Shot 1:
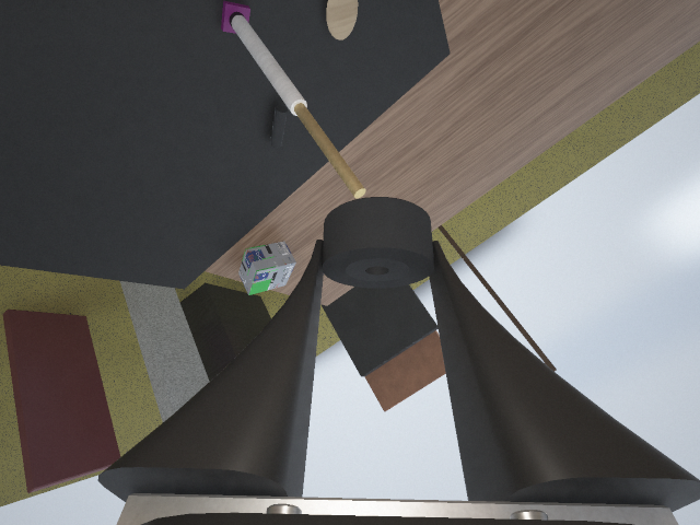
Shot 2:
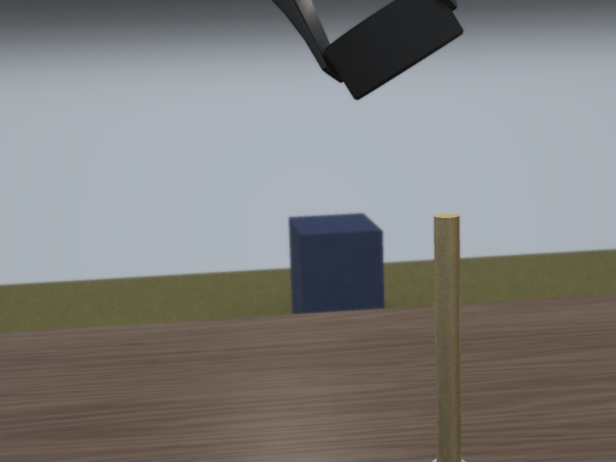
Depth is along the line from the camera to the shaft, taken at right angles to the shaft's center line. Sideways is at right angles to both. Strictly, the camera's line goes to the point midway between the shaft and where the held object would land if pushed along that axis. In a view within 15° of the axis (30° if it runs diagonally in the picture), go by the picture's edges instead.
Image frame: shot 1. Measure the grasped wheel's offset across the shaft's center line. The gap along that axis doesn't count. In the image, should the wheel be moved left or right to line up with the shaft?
Right

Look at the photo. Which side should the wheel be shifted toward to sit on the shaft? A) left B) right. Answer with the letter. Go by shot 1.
B

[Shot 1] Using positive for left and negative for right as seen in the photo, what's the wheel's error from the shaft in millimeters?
+2 mm

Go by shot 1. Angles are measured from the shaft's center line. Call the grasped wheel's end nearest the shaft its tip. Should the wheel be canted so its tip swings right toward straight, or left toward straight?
Left

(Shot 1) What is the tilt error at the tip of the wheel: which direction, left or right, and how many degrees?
Right, 30°

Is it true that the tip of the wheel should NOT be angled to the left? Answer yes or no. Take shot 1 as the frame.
no

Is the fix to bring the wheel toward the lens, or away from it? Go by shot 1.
Away from the lens, 39 mm.

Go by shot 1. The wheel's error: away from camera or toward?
Toward the camera.
